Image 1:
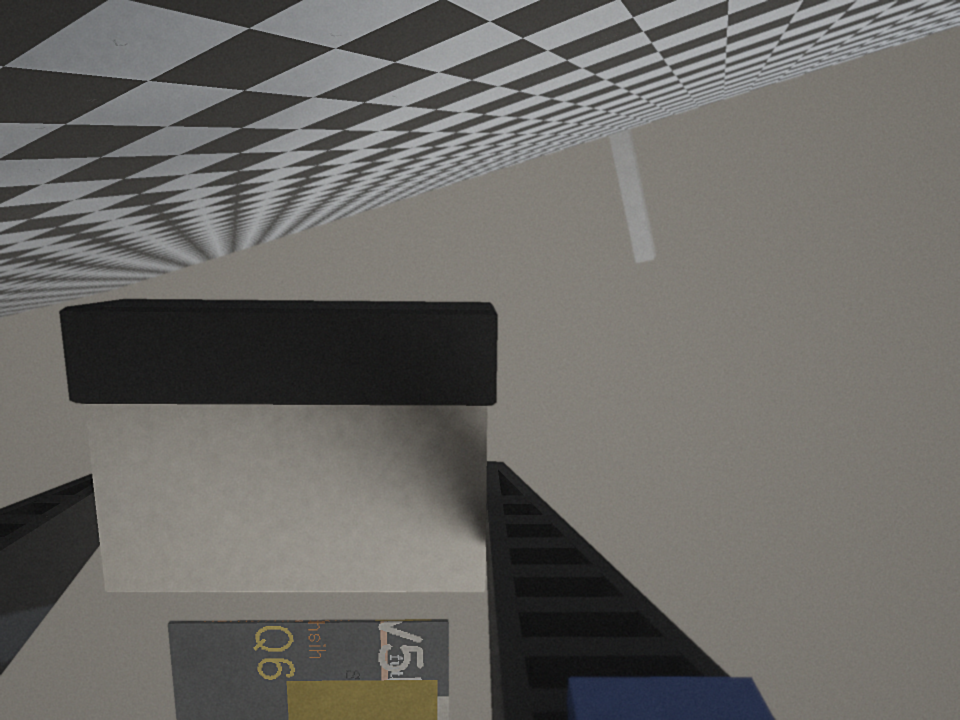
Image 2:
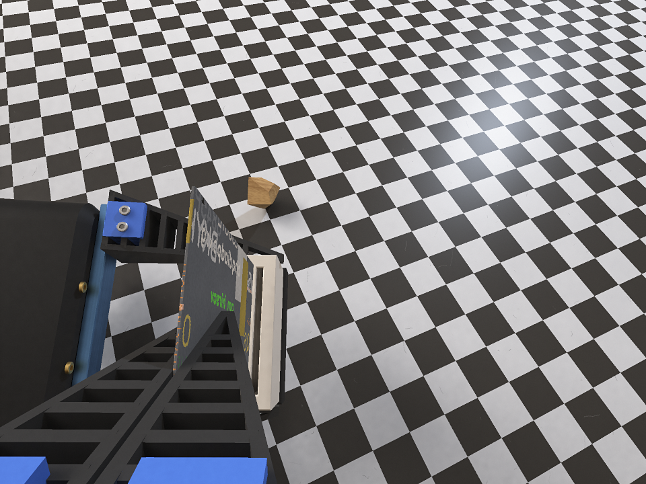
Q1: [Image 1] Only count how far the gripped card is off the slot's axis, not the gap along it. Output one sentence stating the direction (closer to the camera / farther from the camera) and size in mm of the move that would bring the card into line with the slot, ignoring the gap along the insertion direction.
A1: Move it 1.9 mm farther from the camera.
